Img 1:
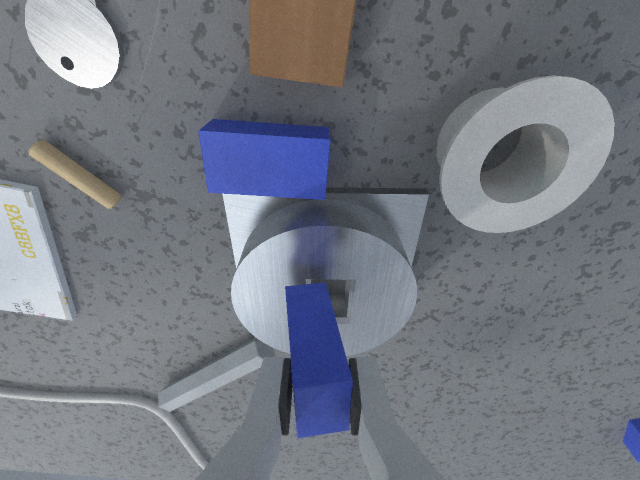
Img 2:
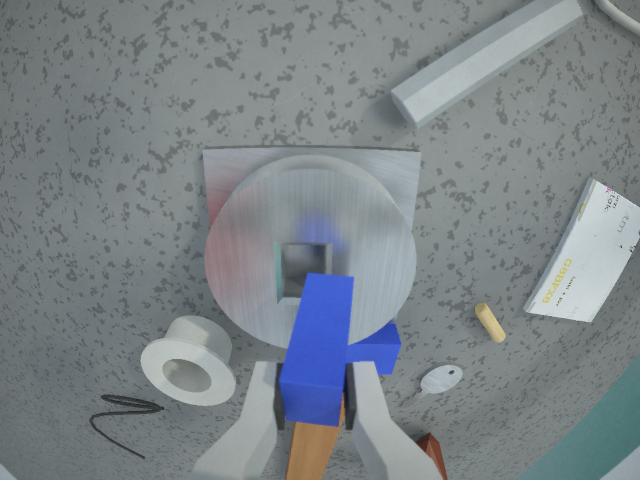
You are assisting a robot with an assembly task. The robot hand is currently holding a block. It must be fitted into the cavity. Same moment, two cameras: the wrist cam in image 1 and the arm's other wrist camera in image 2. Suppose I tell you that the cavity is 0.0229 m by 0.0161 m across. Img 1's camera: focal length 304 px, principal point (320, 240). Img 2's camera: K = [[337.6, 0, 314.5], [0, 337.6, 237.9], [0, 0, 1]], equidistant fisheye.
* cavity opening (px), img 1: (329, 302)
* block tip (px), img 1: (306, 306)
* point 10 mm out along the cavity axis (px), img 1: (330, 321)
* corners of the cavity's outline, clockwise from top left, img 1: (310, 282), (350, 283), (347, 321), (310, 320)
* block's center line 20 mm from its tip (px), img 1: (312, 345)
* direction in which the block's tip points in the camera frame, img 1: [-0.15, -0.47, 0.87]
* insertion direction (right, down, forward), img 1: [0.00, -0.57, 0.82]
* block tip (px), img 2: (330, 298)
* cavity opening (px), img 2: (303, 275)
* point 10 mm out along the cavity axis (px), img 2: (302, 291)
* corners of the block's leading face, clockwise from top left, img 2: (307, 272), (354, 276), (350, 322), (309, 318)
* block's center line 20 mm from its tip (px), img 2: (322, 342)
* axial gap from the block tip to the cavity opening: 6.9 mm
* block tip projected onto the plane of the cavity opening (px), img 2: (329, 287)
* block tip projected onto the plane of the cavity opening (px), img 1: (306, 294)

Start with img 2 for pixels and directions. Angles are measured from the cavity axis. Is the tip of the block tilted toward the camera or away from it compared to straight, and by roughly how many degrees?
Toward the camera, 6.1°

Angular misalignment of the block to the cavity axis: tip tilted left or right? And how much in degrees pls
8.6° right

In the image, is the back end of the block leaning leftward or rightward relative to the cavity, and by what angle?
Leftward, 8.6°

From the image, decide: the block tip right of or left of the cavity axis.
right

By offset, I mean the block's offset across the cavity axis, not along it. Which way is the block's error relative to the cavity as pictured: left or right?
Right

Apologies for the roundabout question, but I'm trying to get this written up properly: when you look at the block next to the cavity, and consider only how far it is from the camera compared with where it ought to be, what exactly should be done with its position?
Move it closer to the camera

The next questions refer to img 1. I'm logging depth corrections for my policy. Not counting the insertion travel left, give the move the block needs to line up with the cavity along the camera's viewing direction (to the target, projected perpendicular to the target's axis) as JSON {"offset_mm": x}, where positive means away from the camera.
{"offset_mm": 5.2}

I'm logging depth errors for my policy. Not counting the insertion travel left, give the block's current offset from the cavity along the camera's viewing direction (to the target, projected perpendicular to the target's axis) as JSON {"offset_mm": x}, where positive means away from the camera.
{"offset_mm": -5.2}

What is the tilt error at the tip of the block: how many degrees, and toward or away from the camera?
6.3° away from the camera
